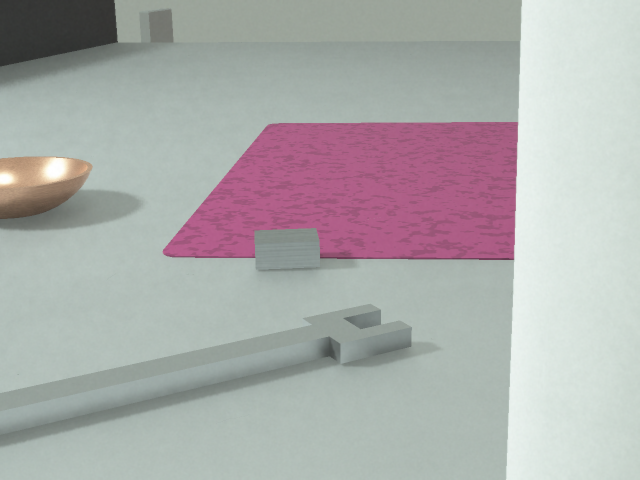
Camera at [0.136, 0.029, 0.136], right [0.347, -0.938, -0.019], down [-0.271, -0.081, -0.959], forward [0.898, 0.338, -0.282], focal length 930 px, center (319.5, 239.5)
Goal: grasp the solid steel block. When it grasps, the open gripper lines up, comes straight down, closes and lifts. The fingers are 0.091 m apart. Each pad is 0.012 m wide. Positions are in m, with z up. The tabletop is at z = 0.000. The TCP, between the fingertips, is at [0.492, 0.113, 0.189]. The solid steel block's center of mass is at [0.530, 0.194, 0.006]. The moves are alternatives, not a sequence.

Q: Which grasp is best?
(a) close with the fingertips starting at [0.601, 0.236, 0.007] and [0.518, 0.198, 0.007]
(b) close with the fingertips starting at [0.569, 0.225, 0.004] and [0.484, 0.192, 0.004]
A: (b)
